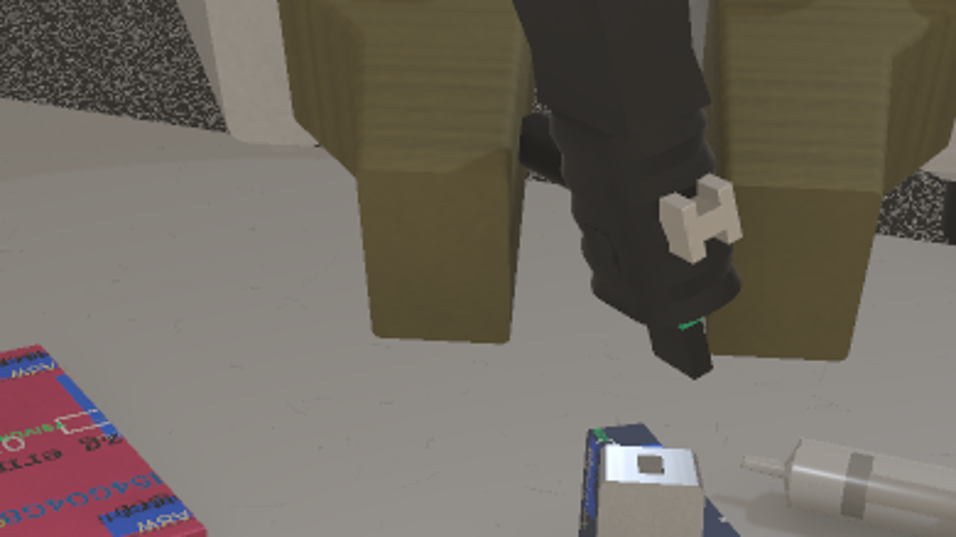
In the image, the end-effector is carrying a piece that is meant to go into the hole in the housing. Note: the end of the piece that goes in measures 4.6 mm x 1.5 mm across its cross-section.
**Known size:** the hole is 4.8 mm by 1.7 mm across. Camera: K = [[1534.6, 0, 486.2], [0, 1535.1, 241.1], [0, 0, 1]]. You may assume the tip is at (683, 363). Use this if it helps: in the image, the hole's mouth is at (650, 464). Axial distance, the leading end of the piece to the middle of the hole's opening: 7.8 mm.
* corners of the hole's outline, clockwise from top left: (637, 454), (662, 455), (664, 474), (638, 473)
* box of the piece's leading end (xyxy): [654, 345, 713, 381]
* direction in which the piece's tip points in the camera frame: [0.25, 0.86, 0.45]
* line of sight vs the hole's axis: 75°
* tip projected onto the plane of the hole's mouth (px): (677, 478)
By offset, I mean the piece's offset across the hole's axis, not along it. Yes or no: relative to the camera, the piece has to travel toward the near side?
No
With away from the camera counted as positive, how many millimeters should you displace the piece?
3.1 mm
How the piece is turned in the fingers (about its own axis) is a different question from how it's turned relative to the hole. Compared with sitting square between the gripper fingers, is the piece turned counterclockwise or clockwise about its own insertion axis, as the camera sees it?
Counterclockwise
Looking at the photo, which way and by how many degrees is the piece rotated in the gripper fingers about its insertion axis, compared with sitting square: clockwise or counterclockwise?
counterclockwise, 35°
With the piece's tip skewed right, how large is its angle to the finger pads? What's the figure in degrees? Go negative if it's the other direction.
15
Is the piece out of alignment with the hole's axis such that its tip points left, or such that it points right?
right
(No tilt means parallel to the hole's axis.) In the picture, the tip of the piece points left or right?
right
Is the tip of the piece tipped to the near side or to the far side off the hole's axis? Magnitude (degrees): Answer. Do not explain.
far side, 22°
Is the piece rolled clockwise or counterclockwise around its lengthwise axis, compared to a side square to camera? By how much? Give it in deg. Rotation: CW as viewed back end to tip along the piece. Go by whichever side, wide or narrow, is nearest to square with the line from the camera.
counterclockwise, 29°
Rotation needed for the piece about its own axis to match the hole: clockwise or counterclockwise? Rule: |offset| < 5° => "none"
clockwise
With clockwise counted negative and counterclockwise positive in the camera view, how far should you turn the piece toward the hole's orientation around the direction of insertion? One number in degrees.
-32°
